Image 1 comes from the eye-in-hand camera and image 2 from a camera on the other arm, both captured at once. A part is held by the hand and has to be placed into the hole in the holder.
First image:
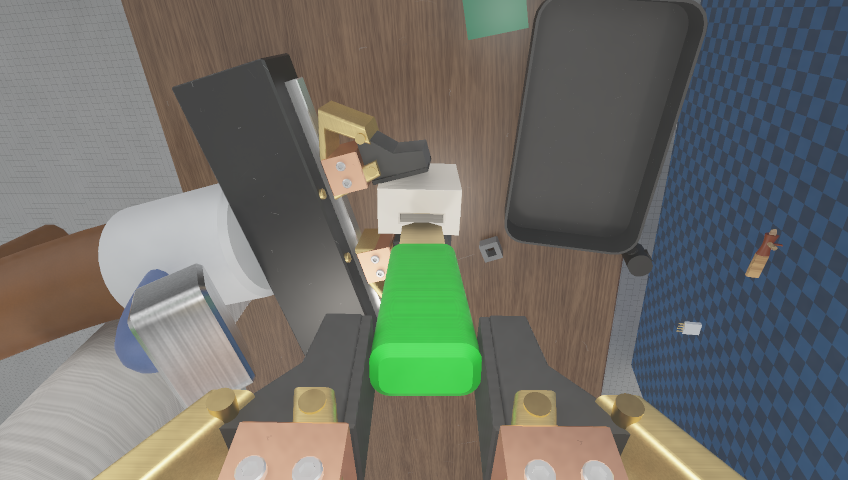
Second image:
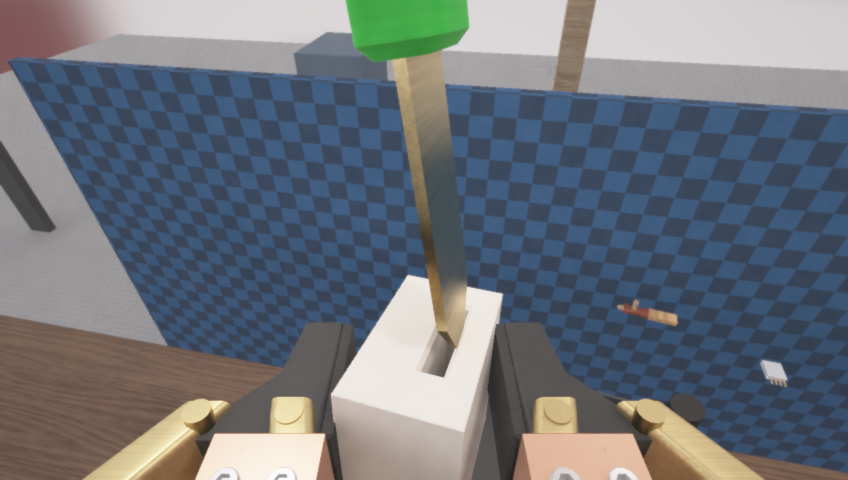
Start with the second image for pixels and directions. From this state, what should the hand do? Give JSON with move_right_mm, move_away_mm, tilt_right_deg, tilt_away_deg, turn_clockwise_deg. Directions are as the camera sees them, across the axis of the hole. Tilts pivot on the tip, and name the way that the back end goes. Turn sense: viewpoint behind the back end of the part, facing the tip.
{"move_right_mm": -2.1, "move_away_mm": 0.4, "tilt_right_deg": 10, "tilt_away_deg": -2, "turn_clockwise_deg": 1}

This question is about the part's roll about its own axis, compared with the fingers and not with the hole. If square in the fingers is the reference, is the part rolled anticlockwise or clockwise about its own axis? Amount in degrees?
anticlockwise, 0.3 degrees

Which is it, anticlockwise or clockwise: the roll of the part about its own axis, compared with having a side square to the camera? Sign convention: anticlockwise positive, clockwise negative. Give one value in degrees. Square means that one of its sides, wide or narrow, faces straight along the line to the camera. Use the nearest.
-17.2
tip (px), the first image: (421, 223)
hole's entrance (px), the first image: (421, 218)
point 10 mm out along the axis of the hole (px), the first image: (421, 228)
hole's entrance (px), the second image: (447, 335)
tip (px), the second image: (458, 336)
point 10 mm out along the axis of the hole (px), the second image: (450, 292)
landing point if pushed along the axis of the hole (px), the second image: (458, 337)
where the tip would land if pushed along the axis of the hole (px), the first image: (421, 223)
